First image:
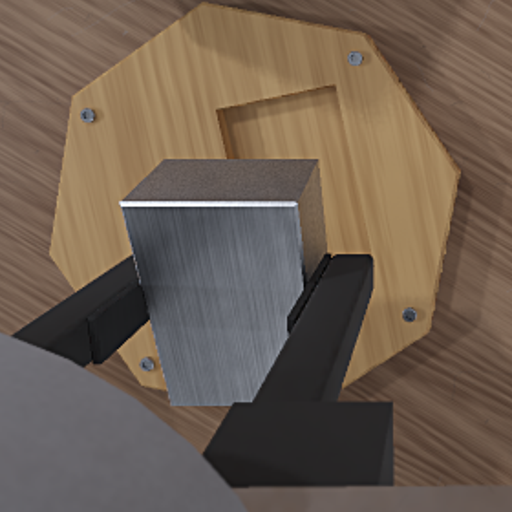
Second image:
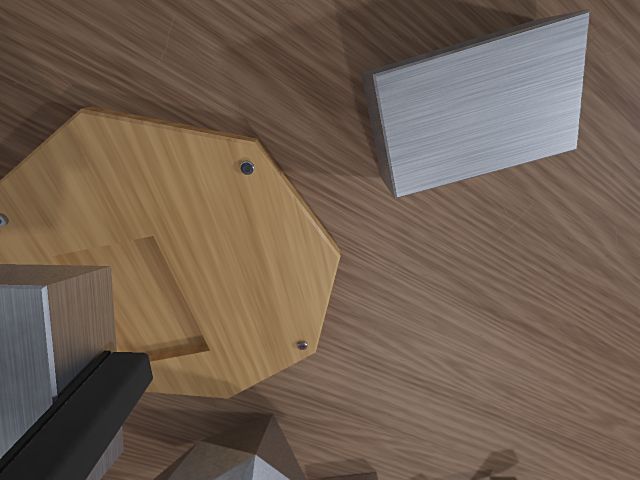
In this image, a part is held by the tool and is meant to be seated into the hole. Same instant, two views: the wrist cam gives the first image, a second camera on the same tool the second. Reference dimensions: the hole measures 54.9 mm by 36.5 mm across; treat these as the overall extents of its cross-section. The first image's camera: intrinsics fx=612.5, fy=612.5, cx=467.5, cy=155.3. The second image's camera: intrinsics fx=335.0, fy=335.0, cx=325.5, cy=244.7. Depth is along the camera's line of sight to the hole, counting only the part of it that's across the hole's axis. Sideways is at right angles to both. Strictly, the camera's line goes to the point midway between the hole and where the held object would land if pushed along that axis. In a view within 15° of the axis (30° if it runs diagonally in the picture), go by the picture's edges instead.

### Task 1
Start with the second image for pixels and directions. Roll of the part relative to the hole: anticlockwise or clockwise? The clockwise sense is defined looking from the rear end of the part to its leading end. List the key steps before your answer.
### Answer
Across its leading end, its midline runs from (47,266) to (64,445)
Matched to the hole, that would run from (27,268) to (84,444)
So it's rolled about 12° clockwise
So: Clockwise
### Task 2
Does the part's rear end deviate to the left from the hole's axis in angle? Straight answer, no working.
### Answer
Yes
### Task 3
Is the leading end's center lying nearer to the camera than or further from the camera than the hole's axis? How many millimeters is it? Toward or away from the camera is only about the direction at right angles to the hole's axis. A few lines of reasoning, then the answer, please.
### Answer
The second image: leading end at (56,359), hole at (138,308)
The first image: leading end at (258,257), hole at (295,188)
Let g be the gap along the axis, d the offset away from the second image's camera, and s the offset to the right in the second image
s ≈ -10.1 mm
In the second image it looks 20.3 mm out along the axis: 0.71 g + 0.71 d + 0.03 s = 20.3
In the first image it looks 13.5 mm out along the axis: 0.33 g - 0.82 d + 0.46 s = 13.5
Solving: g = 36.5 mm, d = -7.5 mm
So: 7.5 mm nearer
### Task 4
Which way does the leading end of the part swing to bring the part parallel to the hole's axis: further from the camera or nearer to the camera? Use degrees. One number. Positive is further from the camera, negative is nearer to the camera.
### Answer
-14
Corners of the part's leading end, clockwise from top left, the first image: (169,160), (316,160), (334,340), (207,341)
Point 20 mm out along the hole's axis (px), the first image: (270,197)
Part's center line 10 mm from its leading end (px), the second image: (22,379)
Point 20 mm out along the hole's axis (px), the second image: (111,347)
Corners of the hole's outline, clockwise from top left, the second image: (51,256), (153,235), (210,350), (126,366)
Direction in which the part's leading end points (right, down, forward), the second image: [0.00, -0.13, 0.99]
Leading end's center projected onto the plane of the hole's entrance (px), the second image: (122,281)
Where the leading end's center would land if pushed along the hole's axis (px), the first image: (305,228)
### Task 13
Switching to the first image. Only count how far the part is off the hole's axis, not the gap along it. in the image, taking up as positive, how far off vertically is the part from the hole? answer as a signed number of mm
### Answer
-12.2 mm
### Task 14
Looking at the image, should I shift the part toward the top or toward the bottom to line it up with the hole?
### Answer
Shift it toward the top of the image.
